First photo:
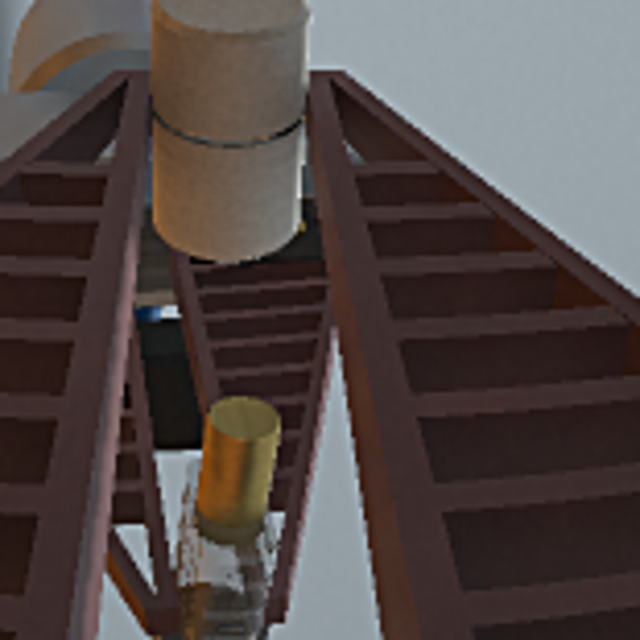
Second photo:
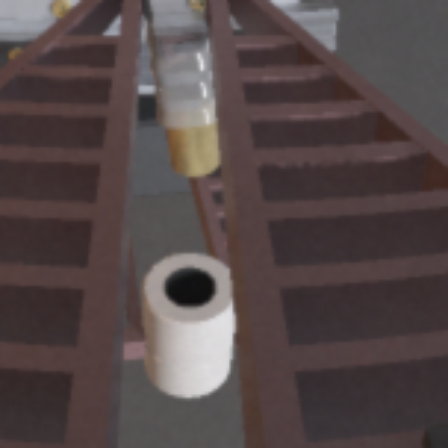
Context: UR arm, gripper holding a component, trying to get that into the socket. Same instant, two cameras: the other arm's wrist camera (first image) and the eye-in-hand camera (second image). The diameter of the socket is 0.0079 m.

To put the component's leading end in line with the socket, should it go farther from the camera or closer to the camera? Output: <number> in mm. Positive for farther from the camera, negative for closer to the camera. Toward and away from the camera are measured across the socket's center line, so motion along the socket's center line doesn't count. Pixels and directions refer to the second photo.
-10.4
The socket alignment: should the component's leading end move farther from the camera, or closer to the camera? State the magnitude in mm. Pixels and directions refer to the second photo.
10.4 mm closer
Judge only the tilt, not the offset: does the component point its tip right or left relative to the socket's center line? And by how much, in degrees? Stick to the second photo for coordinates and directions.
7° right
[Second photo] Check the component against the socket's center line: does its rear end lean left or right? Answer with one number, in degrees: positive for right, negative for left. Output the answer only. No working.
-7
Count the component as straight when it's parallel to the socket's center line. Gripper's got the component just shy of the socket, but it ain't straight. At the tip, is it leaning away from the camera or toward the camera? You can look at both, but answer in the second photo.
Toward
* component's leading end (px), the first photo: [244, 417]
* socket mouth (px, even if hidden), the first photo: [226, 219]
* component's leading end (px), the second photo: [195, 161]
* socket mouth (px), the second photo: [190, 287]
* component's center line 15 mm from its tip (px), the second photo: [185, 76]
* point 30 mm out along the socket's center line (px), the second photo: [194, 151]
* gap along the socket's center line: 17.4 mm
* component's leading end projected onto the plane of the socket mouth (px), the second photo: [193, 235]
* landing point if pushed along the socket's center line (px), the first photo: [250, 286]
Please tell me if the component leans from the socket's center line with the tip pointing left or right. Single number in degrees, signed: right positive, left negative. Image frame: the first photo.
5
